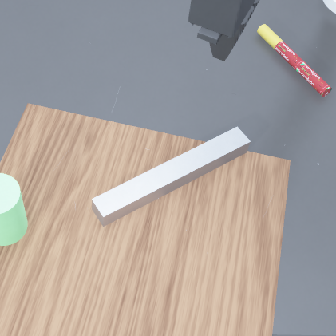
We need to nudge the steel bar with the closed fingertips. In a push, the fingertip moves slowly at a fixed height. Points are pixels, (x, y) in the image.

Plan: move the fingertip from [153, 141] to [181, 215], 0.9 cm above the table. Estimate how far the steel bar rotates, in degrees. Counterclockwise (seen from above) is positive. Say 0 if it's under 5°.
31
